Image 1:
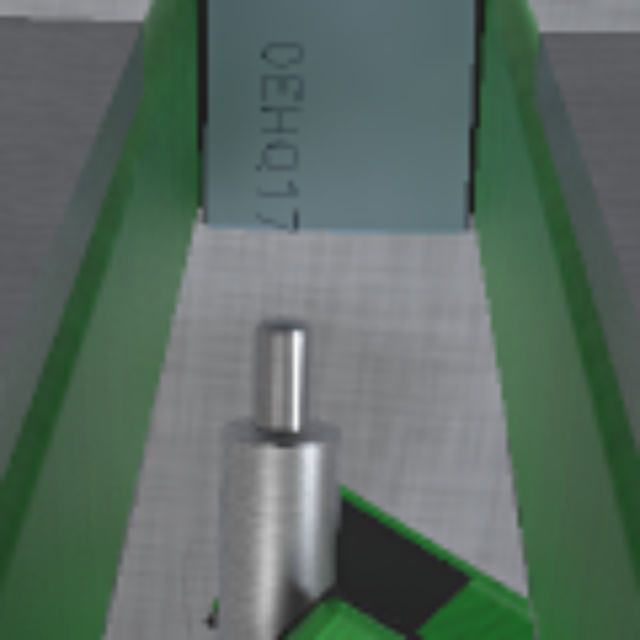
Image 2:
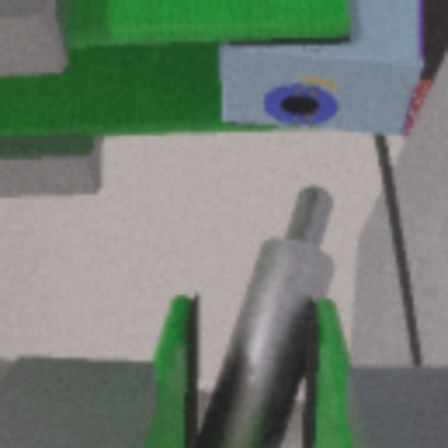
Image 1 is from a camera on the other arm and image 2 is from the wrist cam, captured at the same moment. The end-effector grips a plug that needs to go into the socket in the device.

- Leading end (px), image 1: (283, 319)
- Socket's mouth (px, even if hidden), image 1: (299, 188)
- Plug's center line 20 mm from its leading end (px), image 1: (278, 518)
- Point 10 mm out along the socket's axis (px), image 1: (296, 291)
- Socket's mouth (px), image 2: (300, 105)
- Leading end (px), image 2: (317, 192)
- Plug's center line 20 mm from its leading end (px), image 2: (280, 313)
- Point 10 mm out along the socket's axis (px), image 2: (295, 161)
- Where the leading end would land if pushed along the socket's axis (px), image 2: (322, 111)
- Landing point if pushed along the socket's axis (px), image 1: (287, 176)
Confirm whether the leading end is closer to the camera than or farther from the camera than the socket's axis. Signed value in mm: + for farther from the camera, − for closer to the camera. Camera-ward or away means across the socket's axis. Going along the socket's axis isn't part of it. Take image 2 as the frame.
+1.3
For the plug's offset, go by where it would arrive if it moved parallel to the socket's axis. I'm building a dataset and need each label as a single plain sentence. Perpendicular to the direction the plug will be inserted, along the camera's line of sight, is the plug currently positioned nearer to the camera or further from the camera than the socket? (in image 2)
It is positioned further from the camera.
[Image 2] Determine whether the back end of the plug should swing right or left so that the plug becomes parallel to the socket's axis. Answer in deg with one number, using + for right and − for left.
+12
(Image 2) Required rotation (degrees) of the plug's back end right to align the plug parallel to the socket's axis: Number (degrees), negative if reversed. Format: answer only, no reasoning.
+12
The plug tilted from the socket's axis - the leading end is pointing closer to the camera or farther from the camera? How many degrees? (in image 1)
12° farther
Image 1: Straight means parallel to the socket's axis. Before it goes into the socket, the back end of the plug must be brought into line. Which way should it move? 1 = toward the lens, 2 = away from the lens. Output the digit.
2
